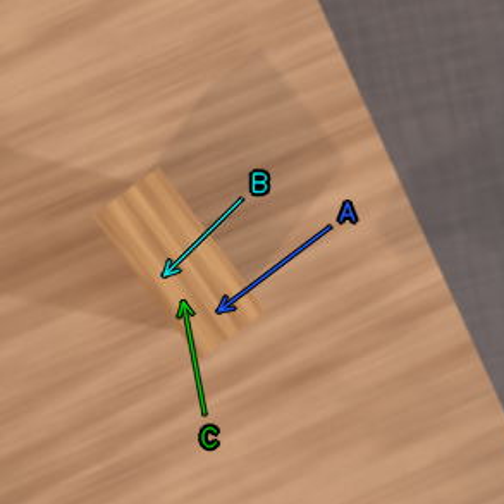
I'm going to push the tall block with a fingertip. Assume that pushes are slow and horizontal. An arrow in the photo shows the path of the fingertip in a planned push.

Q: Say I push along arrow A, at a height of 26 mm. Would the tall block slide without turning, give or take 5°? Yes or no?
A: No
